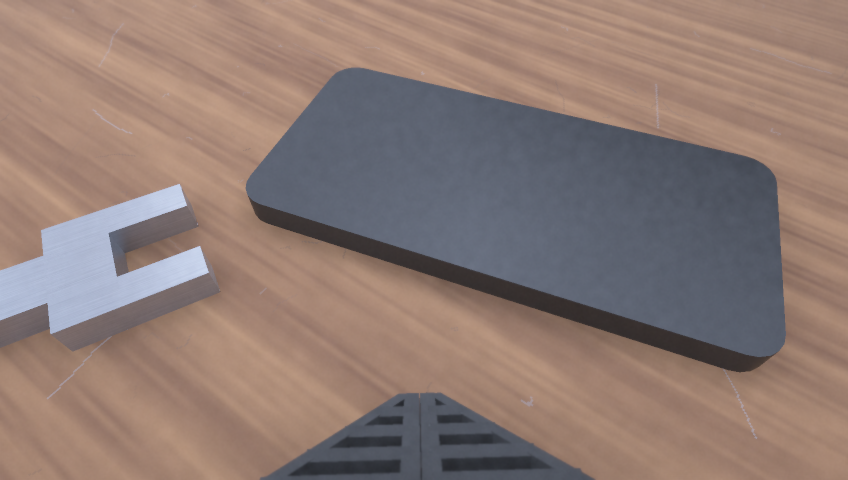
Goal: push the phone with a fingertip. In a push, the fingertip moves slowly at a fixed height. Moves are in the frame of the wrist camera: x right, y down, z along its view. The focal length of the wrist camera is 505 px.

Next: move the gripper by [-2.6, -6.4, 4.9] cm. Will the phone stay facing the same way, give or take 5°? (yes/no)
no
